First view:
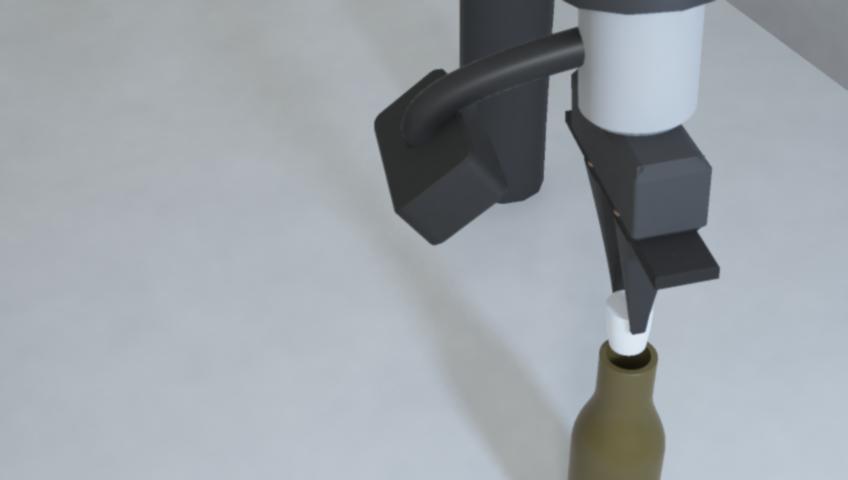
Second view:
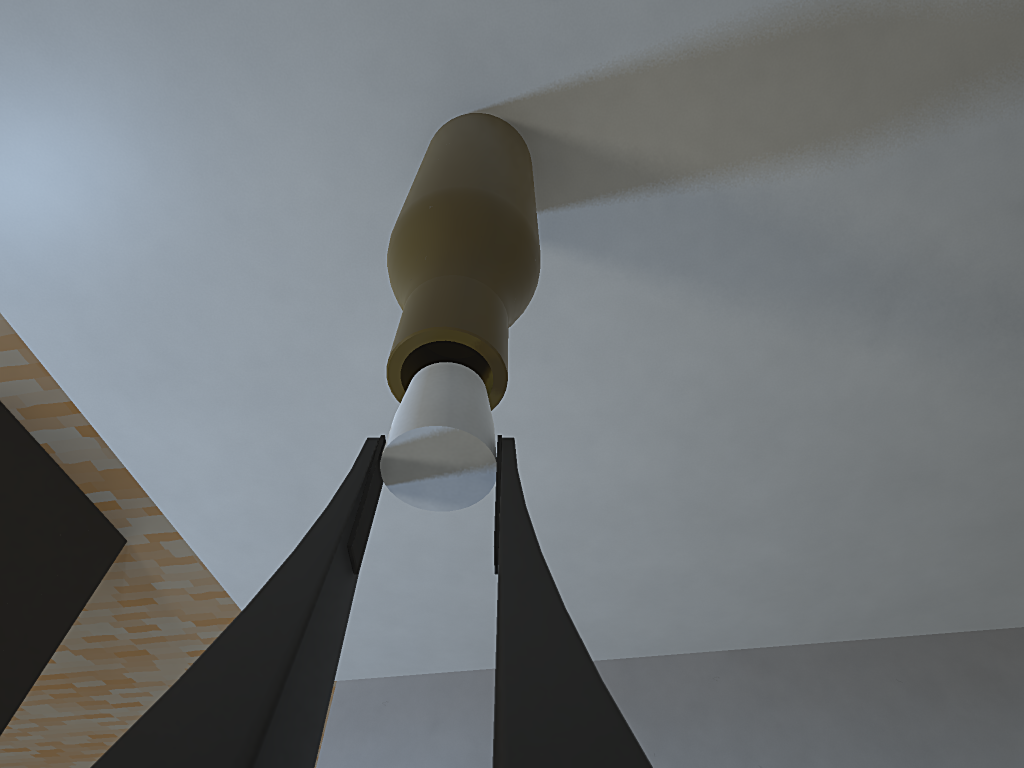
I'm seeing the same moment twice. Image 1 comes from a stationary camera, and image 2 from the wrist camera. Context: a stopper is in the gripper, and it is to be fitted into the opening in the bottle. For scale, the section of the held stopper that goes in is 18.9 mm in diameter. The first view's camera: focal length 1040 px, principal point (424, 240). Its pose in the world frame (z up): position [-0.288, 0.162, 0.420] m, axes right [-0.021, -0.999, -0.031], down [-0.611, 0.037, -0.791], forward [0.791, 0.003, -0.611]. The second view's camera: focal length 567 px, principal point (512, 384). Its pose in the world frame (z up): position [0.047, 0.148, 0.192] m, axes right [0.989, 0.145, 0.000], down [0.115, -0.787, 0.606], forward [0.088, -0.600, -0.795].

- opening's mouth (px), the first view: (628, 354)
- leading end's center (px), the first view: (627, 342)
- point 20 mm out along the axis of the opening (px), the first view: (632, 320)
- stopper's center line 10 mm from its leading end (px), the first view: (628, 325)
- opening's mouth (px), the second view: (447, 379)
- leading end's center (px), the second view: (447, 395)
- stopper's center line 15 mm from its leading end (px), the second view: (442, 443)
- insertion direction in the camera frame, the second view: [0.00, -0.61, 0.80]
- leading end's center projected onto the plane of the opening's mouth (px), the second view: (450, 376)
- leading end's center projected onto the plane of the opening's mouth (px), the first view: (626, 353)
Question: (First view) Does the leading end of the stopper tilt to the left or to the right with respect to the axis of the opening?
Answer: right
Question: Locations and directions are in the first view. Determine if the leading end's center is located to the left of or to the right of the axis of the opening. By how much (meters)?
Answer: left, 0.001 m
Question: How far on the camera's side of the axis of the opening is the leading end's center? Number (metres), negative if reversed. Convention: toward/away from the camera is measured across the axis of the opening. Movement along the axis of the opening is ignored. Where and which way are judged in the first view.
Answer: 0.000
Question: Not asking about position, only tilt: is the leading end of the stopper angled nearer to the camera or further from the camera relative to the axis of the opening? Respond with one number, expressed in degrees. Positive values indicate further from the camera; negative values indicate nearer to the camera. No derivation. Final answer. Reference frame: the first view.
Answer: 0
